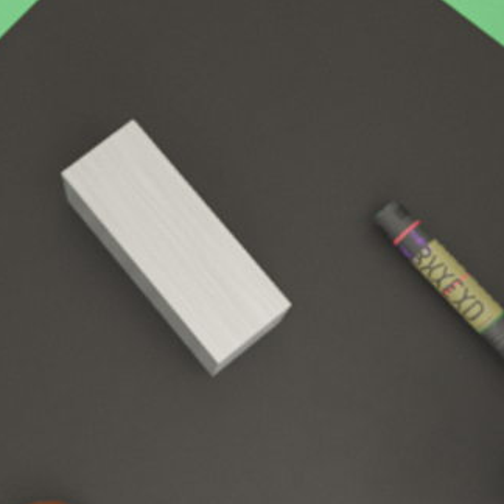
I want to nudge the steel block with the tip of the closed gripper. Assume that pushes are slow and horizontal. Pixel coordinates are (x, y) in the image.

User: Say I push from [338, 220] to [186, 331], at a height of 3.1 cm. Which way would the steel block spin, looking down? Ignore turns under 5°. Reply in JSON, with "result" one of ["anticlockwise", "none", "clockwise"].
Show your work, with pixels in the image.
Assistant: In the image, it goes mostly left.
The center of mass is at [173, 249]. Projected to the push's height, it's at [173, 244].
The push's line passes below the center of mass.
Pushing left, below the center of mass, turns it clockwise.
Answer: {"result": "clockwise"}
